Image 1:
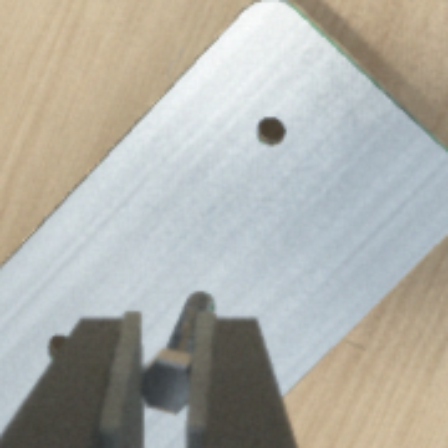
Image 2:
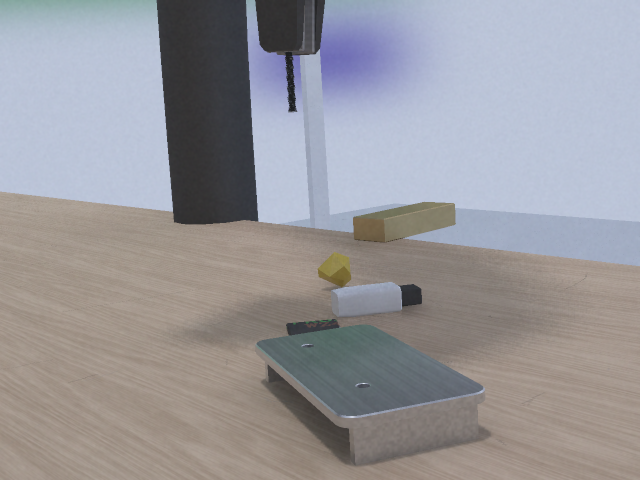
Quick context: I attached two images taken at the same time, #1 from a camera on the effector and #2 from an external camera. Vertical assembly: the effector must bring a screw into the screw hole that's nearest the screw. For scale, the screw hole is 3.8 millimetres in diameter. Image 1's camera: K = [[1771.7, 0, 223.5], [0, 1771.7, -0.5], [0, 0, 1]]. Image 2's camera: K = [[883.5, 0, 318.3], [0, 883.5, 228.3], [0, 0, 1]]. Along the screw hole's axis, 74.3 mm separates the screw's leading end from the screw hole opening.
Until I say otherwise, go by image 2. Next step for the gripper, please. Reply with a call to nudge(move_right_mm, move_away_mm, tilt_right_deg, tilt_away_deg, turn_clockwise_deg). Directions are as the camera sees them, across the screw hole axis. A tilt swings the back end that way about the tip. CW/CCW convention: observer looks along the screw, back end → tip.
nudge(0.0, -0.1, 0, 0, 0)
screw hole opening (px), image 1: (270, 131)
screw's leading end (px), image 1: (201, 304)
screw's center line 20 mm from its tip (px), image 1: (170, 379)
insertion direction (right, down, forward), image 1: [0.12, -0.16, 0.98]
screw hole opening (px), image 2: (308, 345)
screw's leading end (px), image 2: (292, 112)
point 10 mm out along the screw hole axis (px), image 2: (306, 315)
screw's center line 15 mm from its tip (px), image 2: (289, 62)
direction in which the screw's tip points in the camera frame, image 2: [0.06, 0.99, 0.15]
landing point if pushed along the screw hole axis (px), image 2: (308, 345)
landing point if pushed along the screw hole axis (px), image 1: (271, 131)

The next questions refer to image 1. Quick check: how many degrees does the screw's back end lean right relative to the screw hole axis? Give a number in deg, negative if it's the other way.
0
